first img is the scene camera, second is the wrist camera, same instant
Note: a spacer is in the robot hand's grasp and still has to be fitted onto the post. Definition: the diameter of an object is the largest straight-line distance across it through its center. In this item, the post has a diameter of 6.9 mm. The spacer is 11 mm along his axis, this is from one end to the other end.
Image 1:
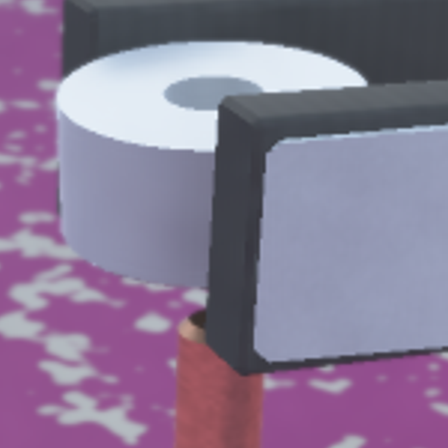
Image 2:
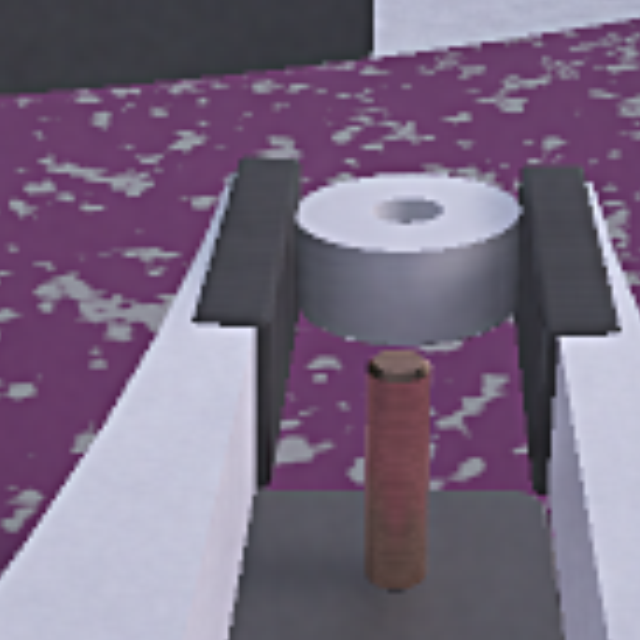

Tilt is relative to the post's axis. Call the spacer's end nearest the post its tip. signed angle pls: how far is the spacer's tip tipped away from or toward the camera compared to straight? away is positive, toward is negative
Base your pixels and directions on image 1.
+2.9°

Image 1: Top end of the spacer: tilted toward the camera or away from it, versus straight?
Toward

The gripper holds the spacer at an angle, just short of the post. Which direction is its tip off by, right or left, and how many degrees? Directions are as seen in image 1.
Right, 2.3 degrees

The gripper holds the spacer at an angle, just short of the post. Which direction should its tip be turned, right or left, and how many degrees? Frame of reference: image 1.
Left, 2.3 degrees

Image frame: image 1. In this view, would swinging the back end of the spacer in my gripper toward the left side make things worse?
Yes

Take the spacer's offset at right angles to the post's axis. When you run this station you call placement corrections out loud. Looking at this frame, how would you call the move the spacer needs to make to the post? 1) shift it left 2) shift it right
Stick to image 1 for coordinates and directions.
2

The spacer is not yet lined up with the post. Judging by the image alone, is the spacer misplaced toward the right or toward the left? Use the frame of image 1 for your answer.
Toward the left

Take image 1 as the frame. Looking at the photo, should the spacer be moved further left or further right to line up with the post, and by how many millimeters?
Further right, 1 mm
